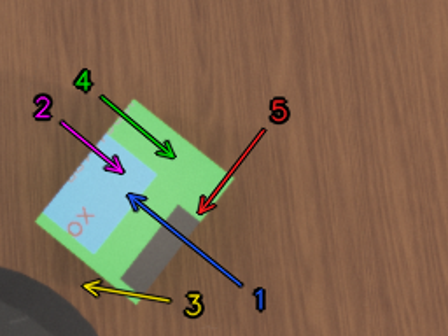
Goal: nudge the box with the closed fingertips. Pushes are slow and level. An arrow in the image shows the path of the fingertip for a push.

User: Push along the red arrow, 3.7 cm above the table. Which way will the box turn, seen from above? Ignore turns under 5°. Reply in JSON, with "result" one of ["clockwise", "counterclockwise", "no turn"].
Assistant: {"result": "clockwise"}
